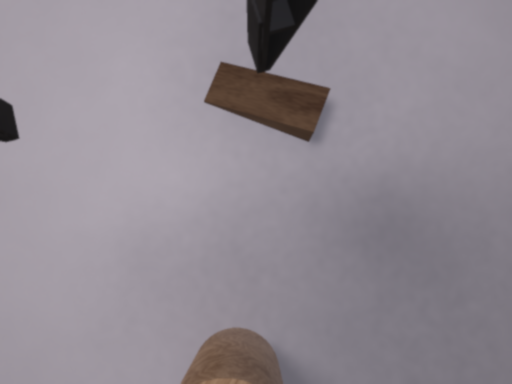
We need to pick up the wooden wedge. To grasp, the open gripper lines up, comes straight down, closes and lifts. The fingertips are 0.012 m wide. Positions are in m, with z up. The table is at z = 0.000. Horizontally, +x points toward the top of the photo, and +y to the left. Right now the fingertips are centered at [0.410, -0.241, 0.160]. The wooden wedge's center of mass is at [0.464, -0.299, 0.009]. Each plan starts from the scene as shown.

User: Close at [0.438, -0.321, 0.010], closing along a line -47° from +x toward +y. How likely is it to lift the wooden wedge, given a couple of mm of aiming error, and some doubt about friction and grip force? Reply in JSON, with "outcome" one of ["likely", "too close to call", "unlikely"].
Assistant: {"outcome": "unlikely"}

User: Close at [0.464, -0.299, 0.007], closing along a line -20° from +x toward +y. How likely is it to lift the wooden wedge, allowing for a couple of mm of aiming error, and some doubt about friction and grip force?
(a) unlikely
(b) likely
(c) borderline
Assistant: b

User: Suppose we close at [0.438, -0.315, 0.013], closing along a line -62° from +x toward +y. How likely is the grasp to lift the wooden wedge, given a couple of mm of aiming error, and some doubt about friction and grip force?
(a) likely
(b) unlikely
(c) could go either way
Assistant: b
